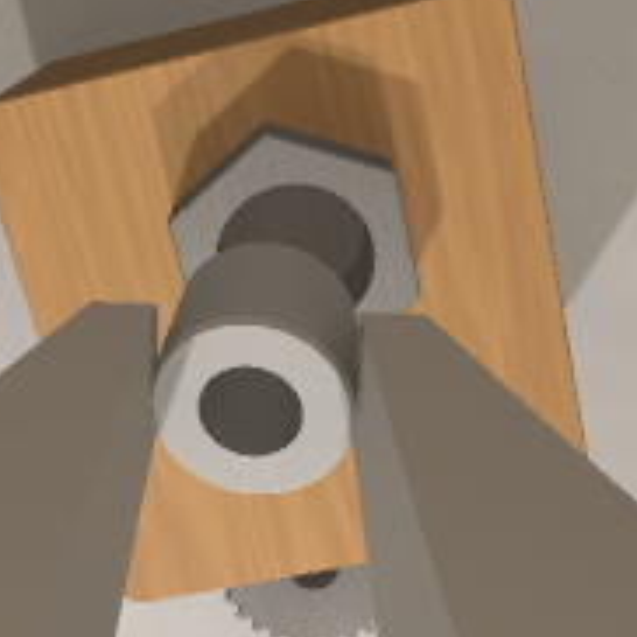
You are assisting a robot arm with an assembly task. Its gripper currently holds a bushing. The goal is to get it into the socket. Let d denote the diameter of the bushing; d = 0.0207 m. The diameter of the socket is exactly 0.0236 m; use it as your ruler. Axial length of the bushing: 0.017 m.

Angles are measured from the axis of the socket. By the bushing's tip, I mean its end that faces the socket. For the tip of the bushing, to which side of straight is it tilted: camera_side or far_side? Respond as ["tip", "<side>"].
["tip", "camera_side"]

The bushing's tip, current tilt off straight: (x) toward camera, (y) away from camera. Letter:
x

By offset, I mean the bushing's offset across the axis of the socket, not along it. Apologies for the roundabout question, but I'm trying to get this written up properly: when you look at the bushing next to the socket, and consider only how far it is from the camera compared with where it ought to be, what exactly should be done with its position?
Move it farther from the camera

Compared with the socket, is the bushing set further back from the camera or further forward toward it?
Further forward

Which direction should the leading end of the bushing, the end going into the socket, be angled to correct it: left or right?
left

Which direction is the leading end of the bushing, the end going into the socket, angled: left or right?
right
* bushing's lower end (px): (266, 324)
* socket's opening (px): (295, 260)
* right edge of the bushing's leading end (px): (356, 323)
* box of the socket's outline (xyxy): [216, 184, 375, 333]
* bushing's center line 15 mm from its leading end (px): (252, 399)
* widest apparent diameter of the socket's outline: 160 px
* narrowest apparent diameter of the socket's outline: 149 px
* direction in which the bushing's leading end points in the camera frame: [0.14, -0.34, 0.93]
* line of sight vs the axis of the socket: 21°
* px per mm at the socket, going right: 6.8
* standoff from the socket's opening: 29.4 mm
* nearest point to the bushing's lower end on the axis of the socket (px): (305, 349)
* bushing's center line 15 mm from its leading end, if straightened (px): (267, 387)
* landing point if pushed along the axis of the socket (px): (264, 239)
